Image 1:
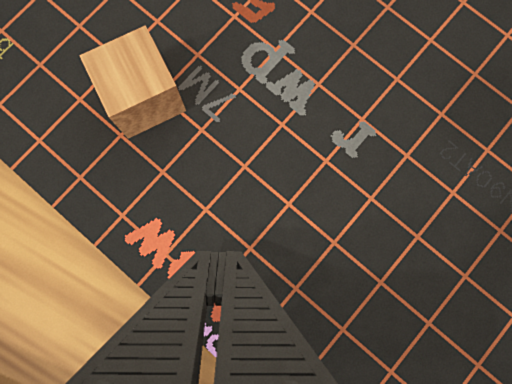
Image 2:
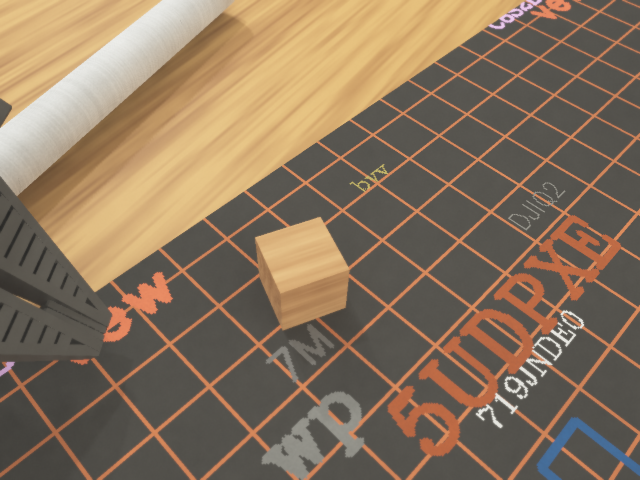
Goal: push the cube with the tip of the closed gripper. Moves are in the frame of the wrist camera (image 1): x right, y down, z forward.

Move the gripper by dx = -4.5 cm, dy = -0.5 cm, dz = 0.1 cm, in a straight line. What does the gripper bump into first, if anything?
Nothing

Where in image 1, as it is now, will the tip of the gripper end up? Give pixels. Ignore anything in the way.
(65, 238)
